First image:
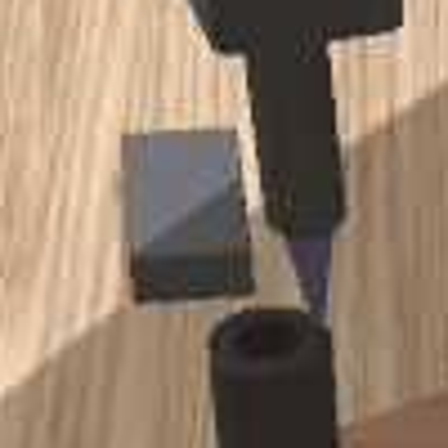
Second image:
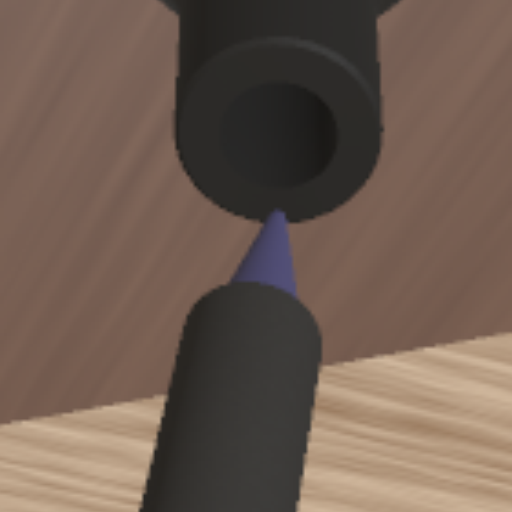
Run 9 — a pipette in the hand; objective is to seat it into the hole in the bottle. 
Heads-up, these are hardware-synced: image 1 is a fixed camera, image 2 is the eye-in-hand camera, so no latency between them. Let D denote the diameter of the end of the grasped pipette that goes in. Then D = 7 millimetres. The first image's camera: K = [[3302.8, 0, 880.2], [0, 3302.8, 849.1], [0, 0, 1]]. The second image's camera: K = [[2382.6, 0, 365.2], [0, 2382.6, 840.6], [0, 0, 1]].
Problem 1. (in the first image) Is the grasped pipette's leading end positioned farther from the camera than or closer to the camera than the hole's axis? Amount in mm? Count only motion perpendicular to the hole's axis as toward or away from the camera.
1 mm farther
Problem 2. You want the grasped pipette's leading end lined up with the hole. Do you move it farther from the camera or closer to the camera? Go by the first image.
closer
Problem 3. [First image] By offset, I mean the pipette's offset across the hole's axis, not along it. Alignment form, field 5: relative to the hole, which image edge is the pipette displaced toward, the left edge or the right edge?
Right edge
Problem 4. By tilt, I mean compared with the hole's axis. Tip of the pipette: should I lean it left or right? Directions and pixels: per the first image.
Left.
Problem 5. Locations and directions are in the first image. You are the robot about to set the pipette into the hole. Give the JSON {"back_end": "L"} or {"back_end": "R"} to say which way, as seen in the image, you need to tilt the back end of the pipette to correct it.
{"back_end": "R"}
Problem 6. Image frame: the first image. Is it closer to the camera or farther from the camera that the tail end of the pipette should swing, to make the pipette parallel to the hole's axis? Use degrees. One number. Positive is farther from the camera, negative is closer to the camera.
6
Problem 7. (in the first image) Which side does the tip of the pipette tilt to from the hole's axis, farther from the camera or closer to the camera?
farther
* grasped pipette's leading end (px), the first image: (318, 323)
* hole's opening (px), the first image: (269, 339)
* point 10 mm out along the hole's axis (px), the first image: (263, 271)
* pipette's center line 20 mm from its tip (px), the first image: (303, 196)
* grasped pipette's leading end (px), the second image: (277, 219)
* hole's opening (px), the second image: (278, 136)
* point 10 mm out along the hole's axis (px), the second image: (278, 211)
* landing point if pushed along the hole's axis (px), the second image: (277, 211)
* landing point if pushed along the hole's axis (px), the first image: (319, 330)
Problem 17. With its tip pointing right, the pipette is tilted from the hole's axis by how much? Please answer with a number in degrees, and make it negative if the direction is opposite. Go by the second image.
6
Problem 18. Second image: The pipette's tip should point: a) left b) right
a
